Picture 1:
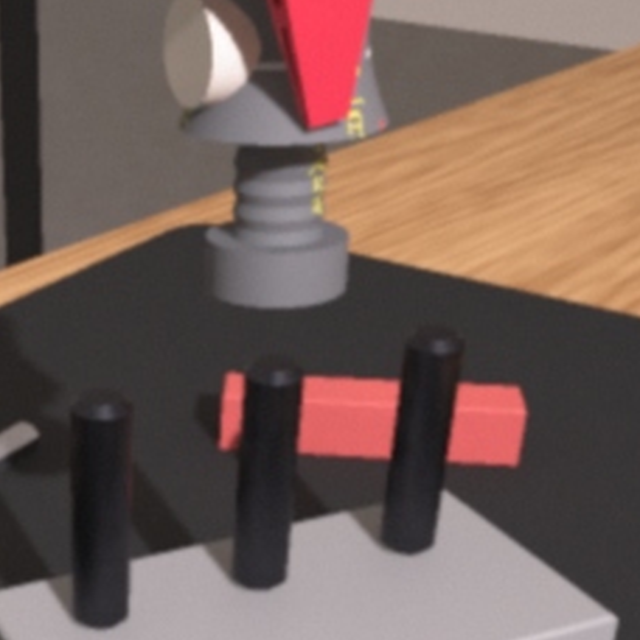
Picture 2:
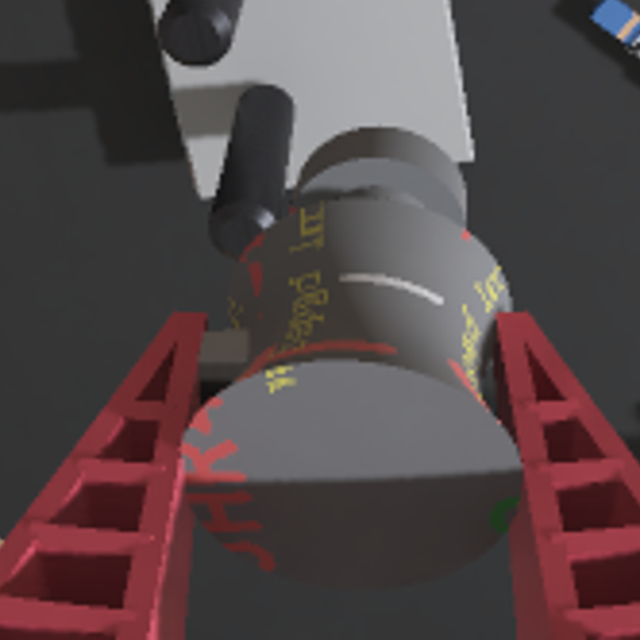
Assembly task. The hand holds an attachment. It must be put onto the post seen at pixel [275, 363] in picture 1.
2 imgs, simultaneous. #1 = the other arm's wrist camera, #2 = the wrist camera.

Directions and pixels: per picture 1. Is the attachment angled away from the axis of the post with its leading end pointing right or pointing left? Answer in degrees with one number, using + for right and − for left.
1
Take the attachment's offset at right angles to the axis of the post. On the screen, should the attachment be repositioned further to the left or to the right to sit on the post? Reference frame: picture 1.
It should be repositioned further to the right.
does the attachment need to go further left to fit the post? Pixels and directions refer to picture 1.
no
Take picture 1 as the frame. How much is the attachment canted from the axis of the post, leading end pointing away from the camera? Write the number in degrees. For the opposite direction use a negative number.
-3
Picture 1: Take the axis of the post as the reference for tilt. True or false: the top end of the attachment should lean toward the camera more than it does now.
True
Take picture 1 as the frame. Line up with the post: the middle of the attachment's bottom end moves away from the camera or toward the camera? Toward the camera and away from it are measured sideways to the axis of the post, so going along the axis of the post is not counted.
away
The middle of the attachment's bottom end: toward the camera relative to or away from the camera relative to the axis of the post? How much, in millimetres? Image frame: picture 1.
toward, 32 mm
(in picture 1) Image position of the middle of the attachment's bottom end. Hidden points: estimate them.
[274, 287]
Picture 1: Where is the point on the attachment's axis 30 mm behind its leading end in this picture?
[282, 105]
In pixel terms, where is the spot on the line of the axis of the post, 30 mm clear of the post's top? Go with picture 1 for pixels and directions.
[286, 216]
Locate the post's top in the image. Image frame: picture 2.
[193, 38]
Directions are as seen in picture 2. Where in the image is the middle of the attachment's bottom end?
[380, 199]
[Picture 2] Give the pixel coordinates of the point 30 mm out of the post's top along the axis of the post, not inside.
[161, 123]
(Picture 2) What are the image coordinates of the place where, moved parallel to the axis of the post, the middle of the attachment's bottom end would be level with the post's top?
[378, 111]
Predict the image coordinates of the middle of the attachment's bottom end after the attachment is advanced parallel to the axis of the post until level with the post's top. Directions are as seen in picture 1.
[263, 434]
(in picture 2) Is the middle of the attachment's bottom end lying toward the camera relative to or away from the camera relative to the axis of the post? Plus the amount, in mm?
away, 8 mm
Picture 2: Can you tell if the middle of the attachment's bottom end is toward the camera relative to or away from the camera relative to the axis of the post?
away
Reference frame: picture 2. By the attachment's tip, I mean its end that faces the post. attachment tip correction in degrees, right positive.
-3
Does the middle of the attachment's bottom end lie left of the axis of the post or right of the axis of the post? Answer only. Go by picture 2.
right
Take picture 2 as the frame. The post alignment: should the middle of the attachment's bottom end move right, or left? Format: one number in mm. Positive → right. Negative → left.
-31
